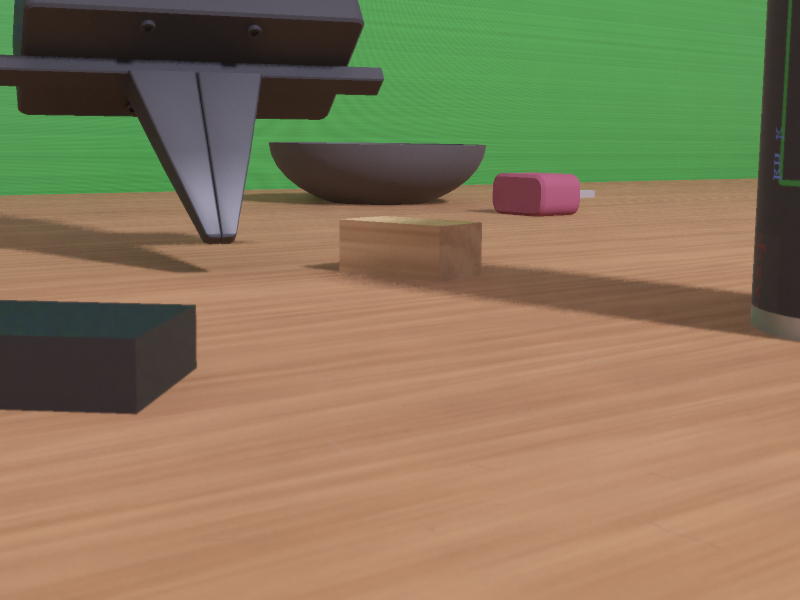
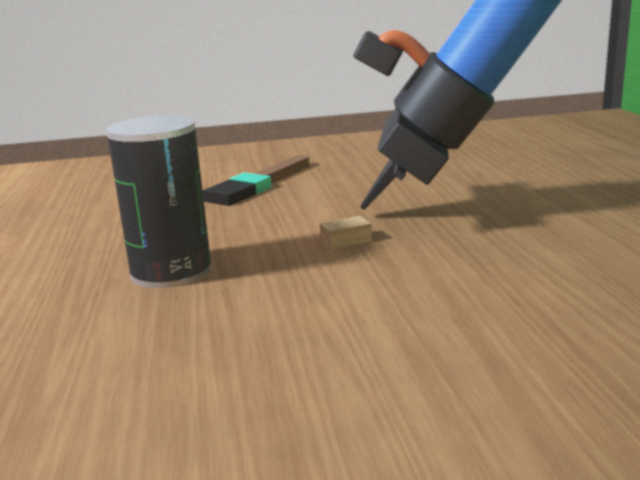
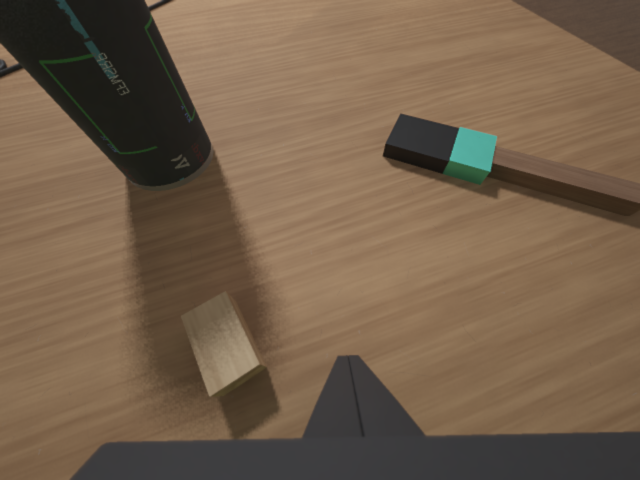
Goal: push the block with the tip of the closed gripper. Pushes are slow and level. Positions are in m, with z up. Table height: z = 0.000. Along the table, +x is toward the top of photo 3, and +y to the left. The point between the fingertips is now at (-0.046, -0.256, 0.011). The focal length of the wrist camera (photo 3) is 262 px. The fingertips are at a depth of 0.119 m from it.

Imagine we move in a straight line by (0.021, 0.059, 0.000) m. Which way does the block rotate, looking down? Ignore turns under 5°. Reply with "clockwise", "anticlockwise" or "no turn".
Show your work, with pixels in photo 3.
The push goes from (347, 359) to (227, 313).
In photo 3, it goes mostly left.
The center of mass is at (224, 341).
The push's line passes above the center of mass.
Pushing left, above the center of mass, turns it counterclockwise.
Answer: anticlockwise
